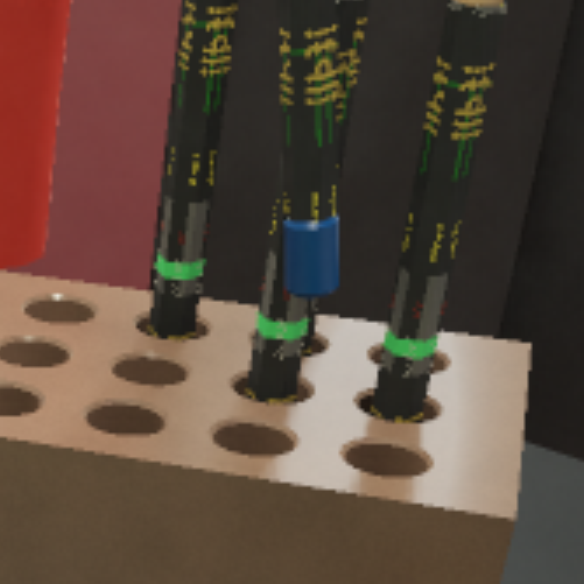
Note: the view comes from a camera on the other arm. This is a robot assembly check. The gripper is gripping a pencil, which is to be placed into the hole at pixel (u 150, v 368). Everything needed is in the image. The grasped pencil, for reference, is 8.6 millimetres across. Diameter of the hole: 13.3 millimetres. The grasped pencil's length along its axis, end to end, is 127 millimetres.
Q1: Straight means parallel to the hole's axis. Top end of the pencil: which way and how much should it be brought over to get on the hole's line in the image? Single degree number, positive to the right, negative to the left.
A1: 10°

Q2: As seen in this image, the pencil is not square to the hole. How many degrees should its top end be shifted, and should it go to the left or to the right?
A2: 10 degrees, to the right

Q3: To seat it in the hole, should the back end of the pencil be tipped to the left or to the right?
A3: right

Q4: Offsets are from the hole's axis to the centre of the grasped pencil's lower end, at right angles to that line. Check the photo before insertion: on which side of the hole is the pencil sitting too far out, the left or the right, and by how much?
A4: The right, 25.2 mm

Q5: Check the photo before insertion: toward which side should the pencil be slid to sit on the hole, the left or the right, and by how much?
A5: The left, 25.2 mm

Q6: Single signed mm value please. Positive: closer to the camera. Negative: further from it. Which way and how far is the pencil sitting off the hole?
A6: 11.8

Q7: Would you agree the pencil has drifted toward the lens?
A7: Yes

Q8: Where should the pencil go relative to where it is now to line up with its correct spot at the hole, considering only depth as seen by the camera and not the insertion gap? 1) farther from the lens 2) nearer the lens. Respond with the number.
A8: 1
